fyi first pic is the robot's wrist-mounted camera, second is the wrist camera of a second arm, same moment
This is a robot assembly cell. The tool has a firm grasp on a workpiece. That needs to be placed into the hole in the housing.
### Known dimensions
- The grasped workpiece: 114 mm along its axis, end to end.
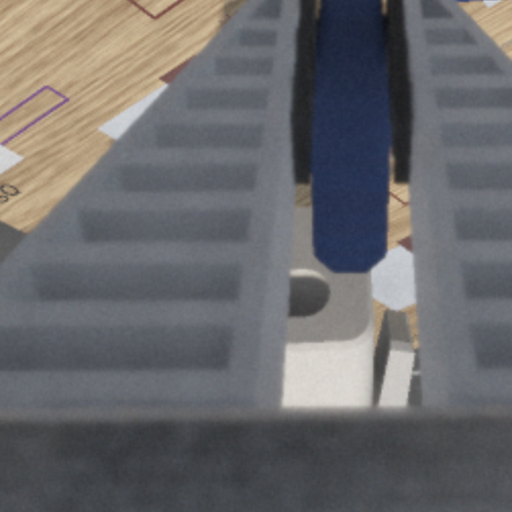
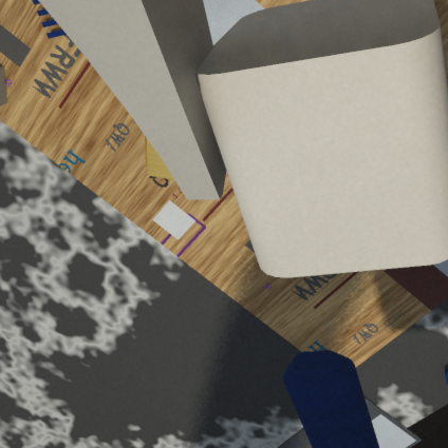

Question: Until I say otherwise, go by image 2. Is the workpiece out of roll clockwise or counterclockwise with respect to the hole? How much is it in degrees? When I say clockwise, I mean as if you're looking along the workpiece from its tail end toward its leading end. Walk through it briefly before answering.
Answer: Across its leading end, its midline runs from (292, 362) to (336, 358)
Matched to the hole, that would run from (292, 361) to (336, 359)
So it's rolled about 2° clockwise
=> Clockwise, 2°
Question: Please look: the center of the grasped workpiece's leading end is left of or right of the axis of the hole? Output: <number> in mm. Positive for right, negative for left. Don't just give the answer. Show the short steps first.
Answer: Leading end at (314, 360), hole at (367, 226)
Gap along the axis ≈ 21.7 mm
Pushed straight in, it lands at (286, 270)
Its miss has a component of 89.9 px left
Scale that way ≈ 5.82 px/mm
Offset = 89.9 / 5.82 = 15.4 mm
=> -15.4
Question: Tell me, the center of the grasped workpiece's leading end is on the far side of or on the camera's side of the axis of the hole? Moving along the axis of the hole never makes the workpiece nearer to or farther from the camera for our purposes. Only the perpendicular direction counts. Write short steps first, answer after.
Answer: Image 2: leading end at (314, 360), hole at (367, 226)
Image 1: leading end at (349, 265), hole at (285, 293)
Let g be the gap along the axis, d the offset away from image 2's camera, and s the offset to the right in image 2
s ≈ -15.4 mm
In image 2 it looks 21.7 mm out along the axis: 0.81 g - 0.59 d - 0.06 s = 21.7
In image 1 it looks 3.4 mm out along the axis: 0.57 g + 0.77 d + 0.3 s = 3.4
Solving: g = 21.6 mm, d = -5.6 mm
=> Camera's side
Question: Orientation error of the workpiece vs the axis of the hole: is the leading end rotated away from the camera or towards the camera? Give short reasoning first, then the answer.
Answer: Leading end at (314, 360)
20 mm back along its center line: (335, 418)
If it were straight, that would be at (336, 429)
The difference has a component of 9.8 px away from the camera
At about 4.52 px/mm, that's 9.8 / 4.52 = 2.2 mm
Its tail end leans asin(2.2 / 20) = 6° that way, so its leading end points towards the camera
=> Towards
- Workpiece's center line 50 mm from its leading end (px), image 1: (351, 41)
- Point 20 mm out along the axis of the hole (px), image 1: (281, 232)
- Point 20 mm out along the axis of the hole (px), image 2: (385, 309)
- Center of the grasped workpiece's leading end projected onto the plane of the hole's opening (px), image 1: (350, 332)
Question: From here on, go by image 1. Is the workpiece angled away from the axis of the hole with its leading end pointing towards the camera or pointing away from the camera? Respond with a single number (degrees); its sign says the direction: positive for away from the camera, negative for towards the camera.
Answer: -6
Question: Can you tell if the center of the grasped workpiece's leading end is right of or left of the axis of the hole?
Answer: Right
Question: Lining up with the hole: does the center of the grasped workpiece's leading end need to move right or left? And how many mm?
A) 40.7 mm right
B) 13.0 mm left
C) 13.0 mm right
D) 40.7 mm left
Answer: B
